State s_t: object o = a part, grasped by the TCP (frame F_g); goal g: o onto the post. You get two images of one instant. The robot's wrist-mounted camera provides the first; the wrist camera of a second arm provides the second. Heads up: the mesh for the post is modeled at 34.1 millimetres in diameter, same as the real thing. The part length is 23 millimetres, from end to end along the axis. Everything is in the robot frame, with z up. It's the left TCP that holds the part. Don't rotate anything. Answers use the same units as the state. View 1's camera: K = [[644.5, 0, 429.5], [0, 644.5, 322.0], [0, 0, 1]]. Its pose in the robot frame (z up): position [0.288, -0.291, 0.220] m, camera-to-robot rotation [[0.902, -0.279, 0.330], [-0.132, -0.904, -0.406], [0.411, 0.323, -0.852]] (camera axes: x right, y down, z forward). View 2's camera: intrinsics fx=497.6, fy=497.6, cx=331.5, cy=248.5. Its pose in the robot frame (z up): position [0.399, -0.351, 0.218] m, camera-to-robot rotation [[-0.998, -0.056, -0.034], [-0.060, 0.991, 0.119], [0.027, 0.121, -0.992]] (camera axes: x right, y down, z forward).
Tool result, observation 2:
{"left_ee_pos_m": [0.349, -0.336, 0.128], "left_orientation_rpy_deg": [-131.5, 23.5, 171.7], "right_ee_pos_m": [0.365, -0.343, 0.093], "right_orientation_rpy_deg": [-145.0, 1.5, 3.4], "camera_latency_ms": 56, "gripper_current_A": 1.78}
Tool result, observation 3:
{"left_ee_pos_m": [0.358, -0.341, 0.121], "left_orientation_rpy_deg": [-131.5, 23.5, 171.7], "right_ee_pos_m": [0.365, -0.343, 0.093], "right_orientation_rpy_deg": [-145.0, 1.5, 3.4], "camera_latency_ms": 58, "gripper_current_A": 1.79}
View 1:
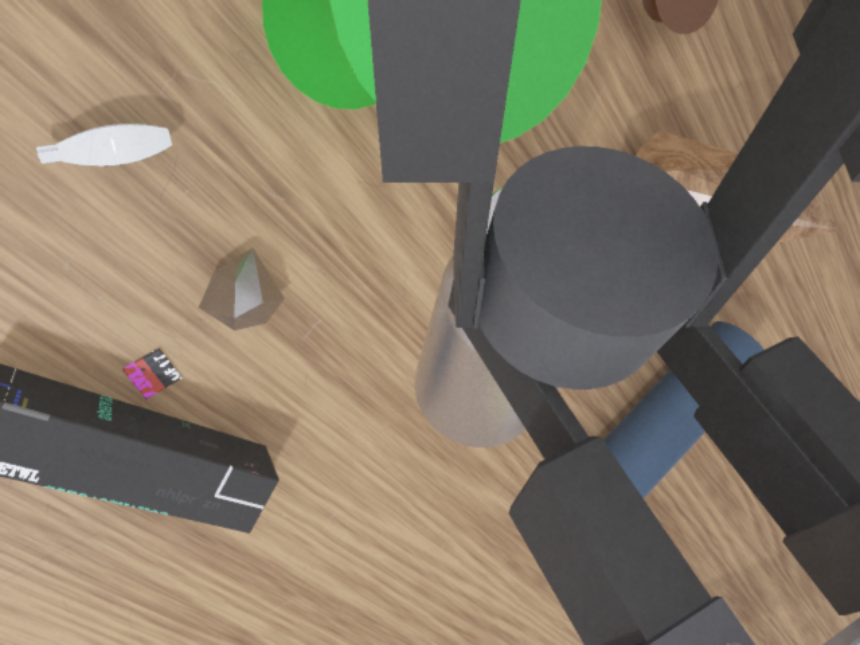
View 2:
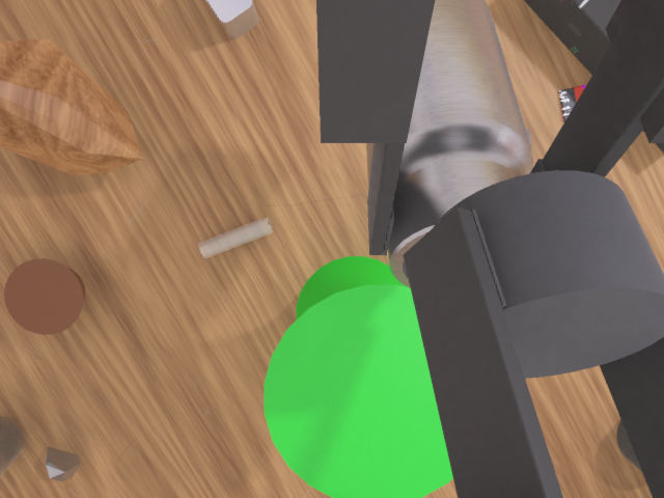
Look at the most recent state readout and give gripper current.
1.79 A

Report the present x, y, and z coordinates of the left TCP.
[0.358, -0.341, 0.121]
